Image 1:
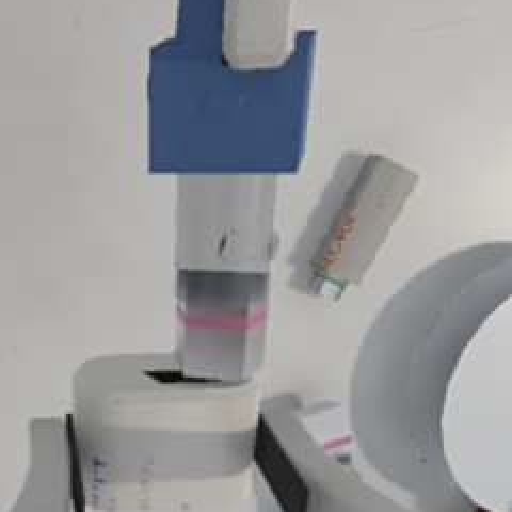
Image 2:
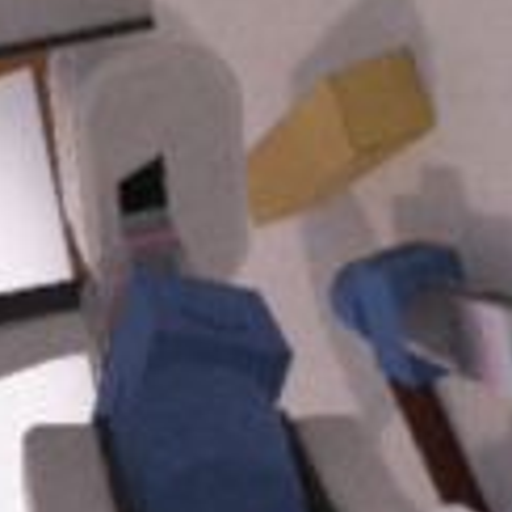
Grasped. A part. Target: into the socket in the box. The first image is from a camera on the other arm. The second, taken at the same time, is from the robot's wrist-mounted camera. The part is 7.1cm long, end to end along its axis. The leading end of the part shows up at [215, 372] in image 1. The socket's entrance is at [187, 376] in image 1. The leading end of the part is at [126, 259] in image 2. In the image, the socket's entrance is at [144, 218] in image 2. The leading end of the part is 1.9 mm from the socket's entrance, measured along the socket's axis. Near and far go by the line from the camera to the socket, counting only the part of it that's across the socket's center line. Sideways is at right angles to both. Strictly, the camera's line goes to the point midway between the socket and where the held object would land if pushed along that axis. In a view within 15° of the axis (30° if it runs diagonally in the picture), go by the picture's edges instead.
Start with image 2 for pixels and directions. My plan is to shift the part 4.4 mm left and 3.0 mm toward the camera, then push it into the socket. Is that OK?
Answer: No. That move goes the wrong way. Tilt the part's tail end 3° away from the camera, pivoting on its tip. Twist it 21° counterclockwise, as seen from its tail end. Move the part 4.4 mm right and 3.0 mm toward the camera. Then slide it straight in.
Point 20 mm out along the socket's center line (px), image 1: [194, 268]
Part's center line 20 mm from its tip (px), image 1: [221, 263]
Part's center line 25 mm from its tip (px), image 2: [153, 333]
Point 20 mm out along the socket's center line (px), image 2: [176, 277]
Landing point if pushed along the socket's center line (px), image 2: [123, 254]
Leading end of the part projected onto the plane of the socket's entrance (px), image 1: [214, 382]
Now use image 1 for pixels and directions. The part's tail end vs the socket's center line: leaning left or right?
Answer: Left
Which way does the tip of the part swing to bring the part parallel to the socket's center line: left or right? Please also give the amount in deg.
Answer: 2° left
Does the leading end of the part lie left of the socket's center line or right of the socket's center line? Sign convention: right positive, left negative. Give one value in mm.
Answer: 4.8
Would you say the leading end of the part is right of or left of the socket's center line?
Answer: Right
